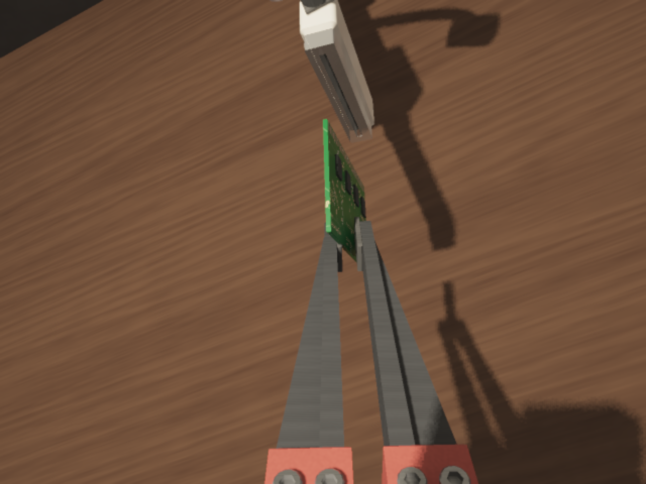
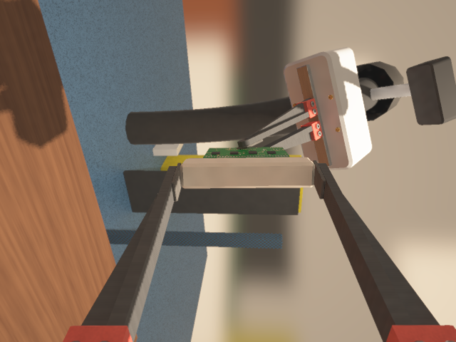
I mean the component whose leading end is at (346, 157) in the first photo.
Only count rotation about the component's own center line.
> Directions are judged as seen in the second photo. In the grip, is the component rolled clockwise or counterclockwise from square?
Clockwise

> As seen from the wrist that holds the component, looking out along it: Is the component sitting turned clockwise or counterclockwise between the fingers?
Counterclockwise
